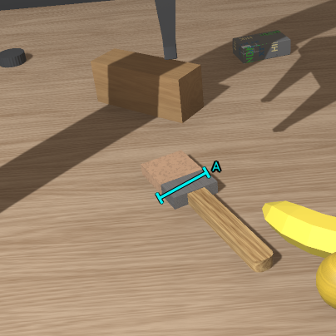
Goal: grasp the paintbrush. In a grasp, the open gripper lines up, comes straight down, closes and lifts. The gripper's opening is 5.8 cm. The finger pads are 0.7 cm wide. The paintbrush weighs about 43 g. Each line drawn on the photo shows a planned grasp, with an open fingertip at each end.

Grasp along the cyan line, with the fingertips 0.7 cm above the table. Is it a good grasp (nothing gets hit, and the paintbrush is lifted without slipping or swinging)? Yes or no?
Yes
